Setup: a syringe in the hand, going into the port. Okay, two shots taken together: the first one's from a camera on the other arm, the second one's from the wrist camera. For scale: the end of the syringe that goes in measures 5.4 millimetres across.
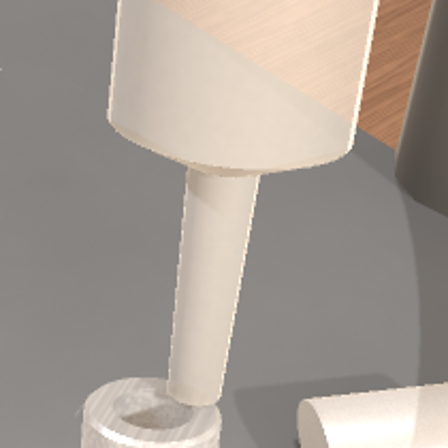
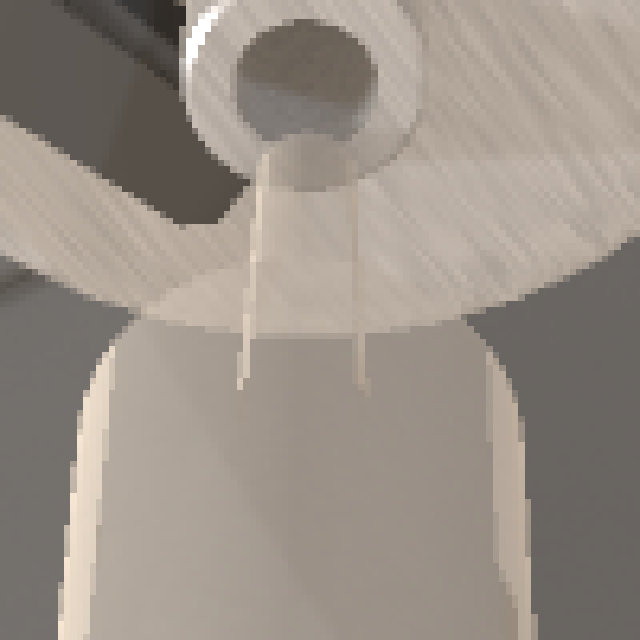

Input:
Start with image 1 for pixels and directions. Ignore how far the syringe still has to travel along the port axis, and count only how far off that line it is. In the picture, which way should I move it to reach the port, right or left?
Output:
left
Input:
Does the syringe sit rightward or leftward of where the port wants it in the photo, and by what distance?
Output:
Rightward, 3.1 mm
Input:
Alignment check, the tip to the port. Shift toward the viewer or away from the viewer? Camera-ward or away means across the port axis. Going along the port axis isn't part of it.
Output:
toward
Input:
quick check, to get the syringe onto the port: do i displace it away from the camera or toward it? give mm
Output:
toward the camera, 3.0 mm
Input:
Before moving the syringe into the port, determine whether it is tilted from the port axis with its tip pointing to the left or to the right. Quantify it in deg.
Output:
left, 1°
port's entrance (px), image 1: (152, 408)
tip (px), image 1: (193, 392)
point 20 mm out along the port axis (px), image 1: (177, 169)
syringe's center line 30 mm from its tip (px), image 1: (243, 23)
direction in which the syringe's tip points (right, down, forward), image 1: [-0.07, 0.88, 0.48]
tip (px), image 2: (307, 175)
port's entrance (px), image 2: (305, 86)
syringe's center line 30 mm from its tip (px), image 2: (298, 555)
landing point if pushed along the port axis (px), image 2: (307, 173)
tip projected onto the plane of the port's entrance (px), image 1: (193, 394)
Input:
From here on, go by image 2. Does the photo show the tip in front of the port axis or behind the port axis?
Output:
behind
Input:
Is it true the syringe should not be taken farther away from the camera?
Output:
Yes
